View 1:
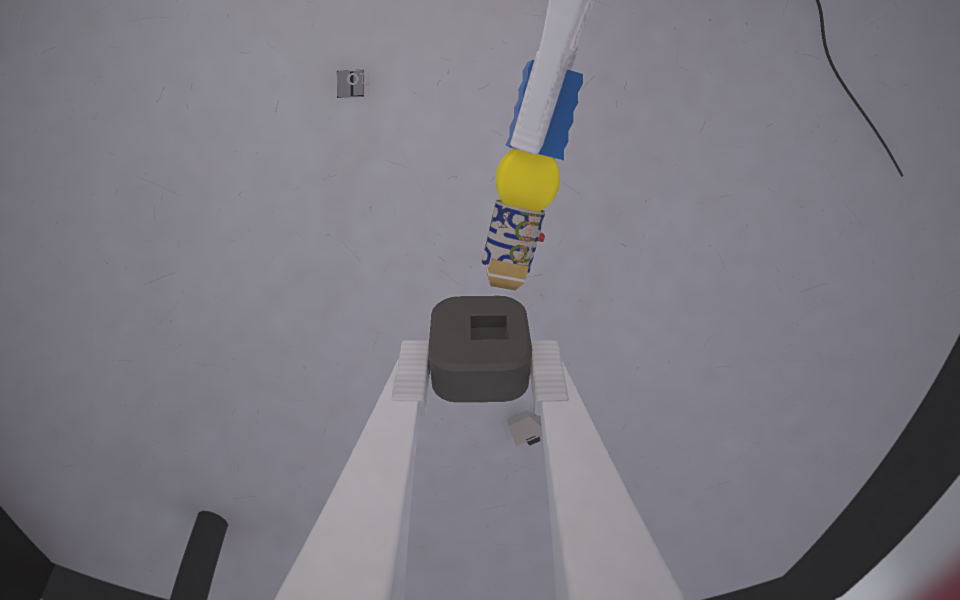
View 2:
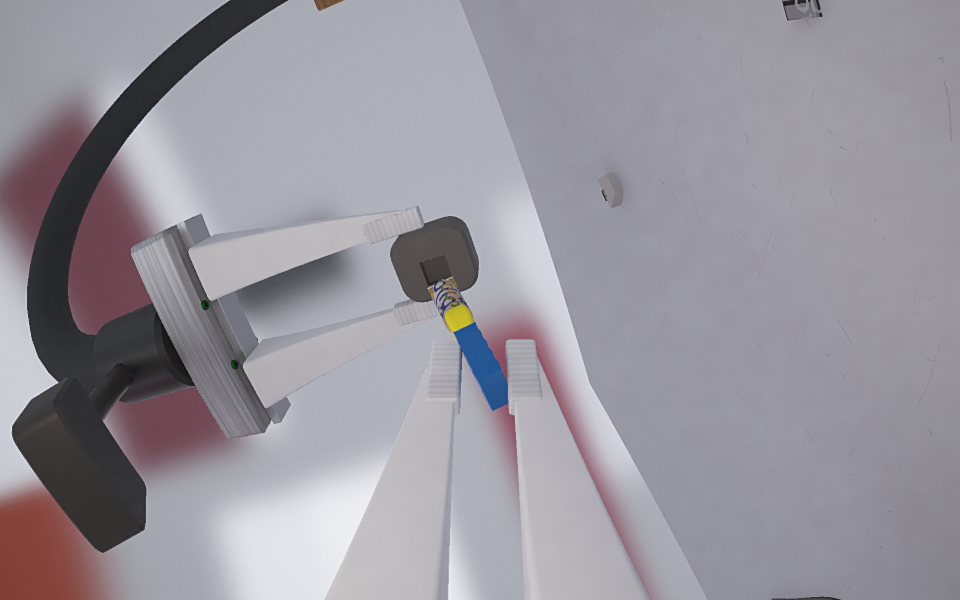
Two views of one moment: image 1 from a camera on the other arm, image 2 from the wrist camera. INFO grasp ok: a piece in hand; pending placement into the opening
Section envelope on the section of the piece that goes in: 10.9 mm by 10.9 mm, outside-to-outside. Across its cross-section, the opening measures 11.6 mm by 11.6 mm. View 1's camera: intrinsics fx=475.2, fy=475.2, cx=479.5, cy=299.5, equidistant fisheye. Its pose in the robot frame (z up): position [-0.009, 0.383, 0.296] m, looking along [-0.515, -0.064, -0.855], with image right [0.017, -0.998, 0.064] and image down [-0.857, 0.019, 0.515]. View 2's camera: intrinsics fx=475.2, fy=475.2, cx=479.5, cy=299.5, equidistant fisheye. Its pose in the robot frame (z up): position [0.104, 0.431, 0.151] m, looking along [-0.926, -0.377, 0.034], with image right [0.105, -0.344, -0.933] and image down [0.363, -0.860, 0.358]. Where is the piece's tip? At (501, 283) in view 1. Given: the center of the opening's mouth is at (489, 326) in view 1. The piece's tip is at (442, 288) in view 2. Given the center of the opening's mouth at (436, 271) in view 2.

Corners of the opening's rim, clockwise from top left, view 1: (470, 315), (506, 314), (508, 338), (471, 339)
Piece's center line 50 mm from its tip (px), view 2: (480, 360)
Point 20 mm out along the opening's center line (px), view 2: (430, 287)
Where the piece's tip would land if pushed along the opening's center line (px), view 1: (500, 320)
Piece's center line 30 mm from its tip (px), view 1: (525, 188)
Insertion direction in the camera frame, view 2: [0.02, -0.38, 0.92]
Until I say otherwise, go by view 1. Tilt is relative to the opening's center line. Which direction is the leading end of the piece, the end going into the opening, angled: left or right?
left
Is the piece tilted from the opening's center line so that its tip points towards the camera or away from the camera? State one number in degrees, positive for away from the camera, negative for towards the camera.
-17
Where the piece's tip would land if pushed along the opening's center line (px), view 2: (445, 276)
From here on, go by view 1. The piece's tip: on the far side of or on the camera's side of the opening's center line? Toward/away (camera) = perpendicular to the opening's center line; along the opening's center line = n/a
Far side
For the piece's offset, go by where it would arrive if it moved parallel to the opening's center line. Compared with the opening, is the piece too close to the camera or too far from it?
Too far
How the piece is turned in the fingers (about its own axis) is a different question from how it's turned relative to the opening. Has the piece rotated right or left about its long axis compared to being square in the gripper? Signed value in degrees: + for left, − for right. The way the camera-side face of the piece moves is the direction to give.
-18
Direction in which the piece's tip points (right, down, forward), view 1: [-0.22, 0.91, 0.36]
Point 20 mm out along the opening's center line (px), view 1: (489, 275)
